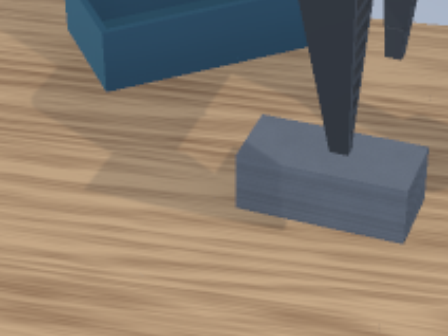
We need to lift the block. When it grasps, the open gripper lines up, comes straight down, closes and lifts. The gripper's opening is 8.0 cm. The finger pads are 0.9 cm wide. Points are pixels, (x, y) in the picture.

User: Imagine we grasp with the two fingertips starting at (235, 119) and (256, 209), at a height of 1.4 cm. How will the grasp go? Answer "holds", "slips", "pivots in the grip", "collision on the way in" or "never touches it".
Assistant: slips
